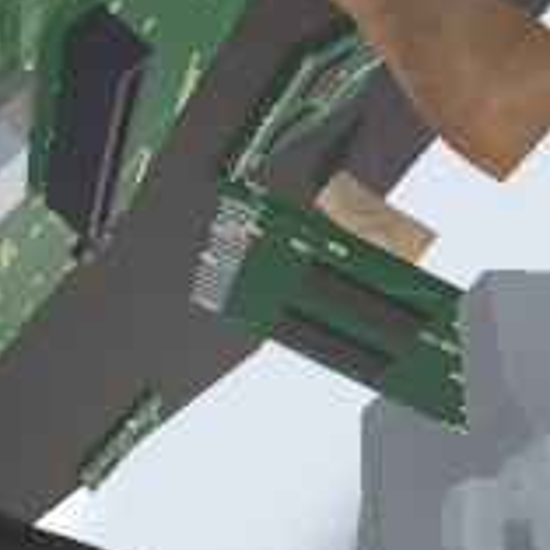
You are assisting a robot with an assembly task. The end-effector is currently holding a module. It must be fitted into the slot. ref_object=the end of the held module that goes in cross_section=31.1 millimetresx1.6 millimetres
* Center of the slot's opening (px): (116, 157)
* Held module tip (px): (205, 243)
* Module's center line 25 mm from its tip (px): (429, 353)
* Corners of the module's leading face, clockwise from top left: (229, 172), (192, 287), (186, 299), (222, 187)
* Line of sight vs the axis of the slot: 74.5°
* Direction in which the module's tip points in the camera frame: [-0.89, -0.44, -0.16]
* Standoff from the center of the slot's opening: 12.2 mm
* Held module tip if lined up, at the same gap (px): (206, 236)
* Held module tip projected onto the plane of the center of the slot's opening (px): (117, 164)
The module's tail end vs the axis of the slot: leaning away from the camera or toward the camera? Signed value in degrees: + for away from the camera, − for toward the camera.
6.3
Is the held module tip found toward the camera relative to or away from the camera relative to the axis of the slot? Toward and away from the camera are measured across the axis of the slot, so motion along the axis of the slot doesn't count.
Away
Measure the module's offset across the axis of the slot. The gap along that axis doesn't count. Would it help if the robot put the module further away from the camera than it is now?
No
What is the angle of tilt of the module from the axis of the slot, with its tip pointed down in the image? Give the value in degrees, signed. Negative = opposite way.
15.3
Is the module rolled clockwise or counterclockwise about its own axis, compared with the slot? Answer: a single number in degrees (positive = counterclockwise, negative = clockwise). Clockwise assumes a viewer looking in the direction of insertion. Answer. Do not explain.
5.3
